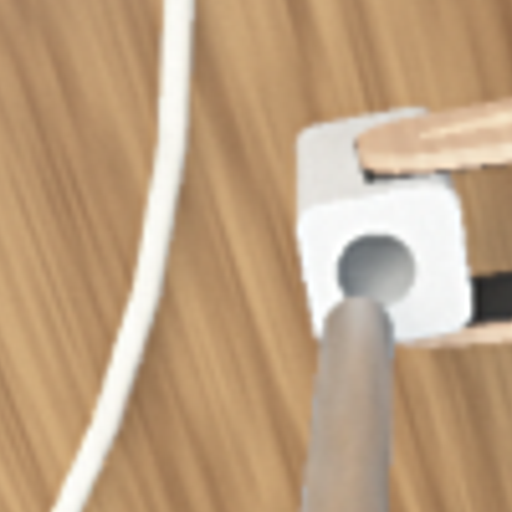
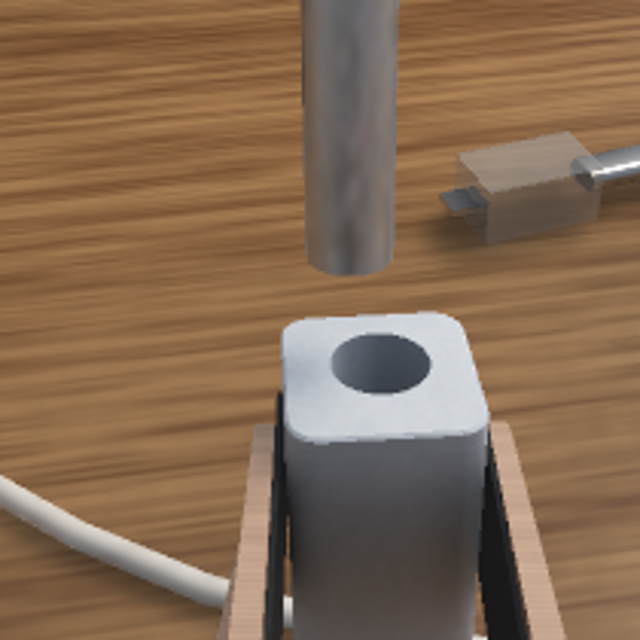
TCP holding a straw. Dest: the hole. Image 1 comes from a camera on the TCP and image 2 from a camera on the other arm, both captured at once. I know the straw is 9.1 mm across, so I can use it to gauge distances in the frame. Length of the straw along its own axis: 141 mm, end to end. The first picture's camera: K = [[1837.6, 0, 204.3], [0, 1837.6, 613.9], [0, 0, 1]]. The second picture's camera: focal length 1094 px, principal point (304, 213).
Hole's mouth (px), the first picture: (375, 271)
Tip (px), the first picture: (357, 330)
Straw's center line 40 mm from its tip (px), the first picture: (347, 472)
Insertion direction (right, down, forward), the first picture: [0.03, -0.52, 0.86]
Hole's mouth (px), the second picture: (380, 362)
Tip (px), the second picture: (349, 255)
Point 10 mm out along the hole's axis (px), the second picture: (381, 283)
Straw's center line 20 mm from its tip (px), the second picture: (349, 69)
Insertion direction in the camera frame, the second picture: [0.03, 0.87, 0.49]
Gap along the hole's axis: 1.15 cm
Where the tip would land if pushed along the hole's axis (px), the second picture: (350, 345)
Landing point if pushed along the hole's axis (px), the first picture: (354, 296)

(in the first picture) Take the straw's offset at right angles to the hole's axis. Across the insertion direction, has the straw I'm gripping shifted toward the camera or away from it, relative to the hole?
It has shifted away from the camera.

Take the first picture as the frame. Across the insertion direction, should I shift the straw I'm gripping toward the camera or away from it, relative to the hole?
I should shift it toward the camera.

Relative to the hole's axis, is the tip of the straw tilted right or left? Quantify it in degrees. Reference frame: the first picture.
Right, 4°

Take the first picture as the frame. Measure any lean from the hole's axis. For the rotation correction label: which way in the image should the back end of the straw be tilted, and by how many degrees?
Right, 4°

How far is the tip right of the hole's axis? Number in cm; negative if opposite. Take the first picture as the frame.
-0.32

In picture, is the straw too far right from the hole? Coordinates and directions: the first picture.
No
